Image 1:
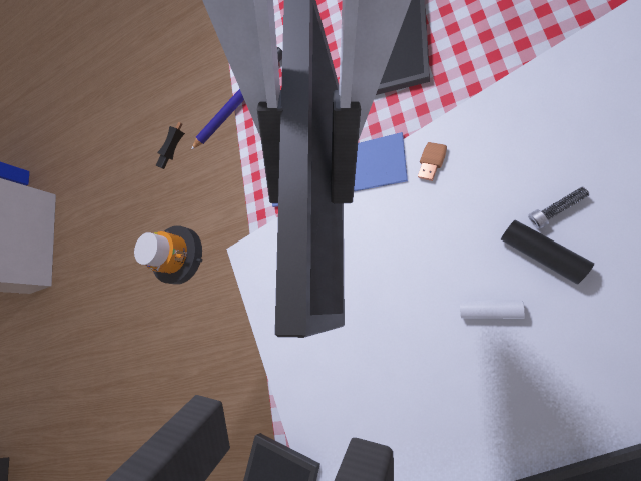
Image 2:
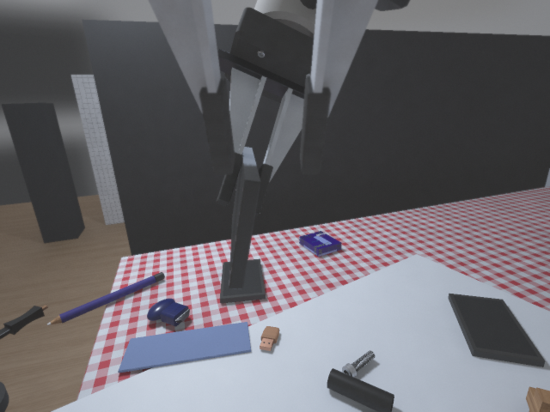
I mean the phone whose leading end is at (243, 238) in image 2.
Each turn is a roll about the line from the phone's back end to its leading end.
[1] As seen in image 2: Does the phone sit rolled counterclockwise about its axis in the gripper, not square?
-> Yes

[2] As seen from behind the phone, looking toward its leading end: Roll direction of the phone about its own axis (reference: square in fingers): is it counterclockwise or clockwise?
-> Clockwise

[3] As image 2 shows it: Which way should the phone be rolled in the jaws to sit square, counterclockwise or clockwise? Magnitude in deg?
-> Clockwise, 12 degrees
